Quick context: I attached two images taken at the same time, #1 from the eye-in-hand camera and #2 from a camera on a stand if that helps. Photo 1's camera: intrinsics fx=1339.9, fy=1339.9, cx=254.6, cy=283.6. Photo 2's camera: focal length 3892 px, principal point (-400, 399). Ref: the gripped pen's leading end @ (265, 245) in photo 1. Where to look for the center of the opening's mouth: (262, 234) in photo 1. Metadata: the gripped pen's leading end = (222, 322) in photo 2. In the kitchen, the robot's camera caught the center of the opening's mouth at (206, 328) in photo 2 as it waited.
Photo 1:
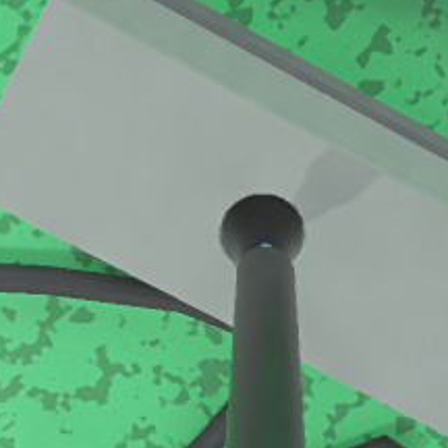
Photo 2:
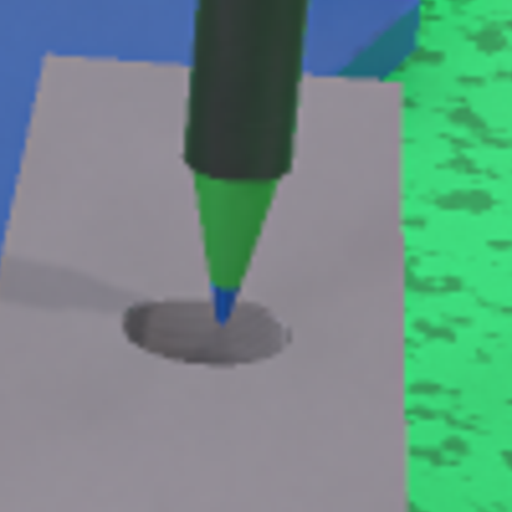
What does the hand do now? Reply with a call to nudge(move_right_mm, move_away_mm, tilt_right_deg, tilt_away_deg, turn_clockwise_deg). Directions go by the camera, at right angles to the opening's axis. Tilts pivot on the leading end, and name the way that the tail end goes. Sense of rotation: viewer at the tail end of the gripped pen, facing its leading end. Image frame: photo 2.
nudge(-1.2, -1.2, 0, 0, 0)
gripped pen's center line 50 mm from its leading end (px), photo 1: (265, 380)
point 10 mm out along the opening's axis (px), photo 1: (262, 256)
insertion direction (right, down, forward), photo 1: [0.01, -0.33, 0.94]
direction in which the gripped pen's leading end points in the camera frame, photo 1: [0.01, -0.33, 0.94]
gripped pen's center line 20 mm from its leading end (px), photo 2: (245, 77)
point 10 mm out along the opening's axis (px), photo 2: (217, 207)
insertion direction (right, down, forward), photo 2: [-0.02, 0.90, 0.44]
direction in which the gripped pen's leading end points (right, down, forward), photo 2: [-0.02, 0.90, 0.44]
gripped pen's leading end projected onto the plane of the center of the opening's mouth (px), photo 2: (221, 323)
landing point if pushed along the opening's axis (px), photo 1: (265, 244)
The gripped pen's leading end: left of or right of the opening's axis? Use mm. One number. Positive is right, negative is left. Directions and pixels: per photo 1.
0.5
